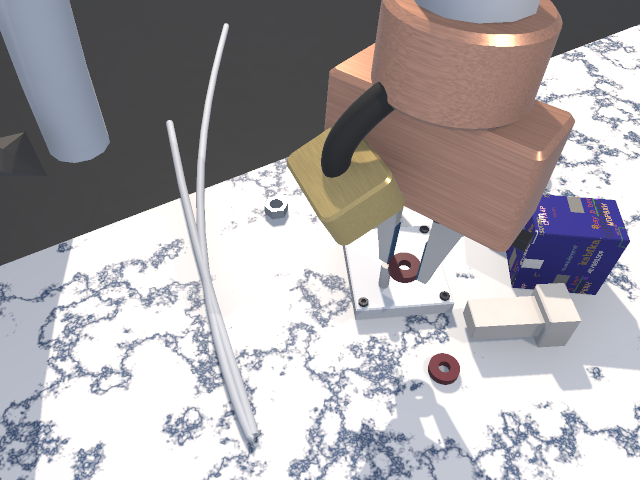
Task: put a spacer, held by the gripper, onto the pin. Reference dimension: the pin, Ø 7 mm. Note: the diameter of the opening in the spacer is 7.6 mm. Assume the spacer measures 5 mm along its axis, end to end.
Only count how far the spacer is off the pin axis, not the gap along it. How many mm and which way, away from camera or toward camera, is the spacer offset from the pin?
17.1 mm toward the camera.

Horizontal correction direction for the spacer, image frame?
left
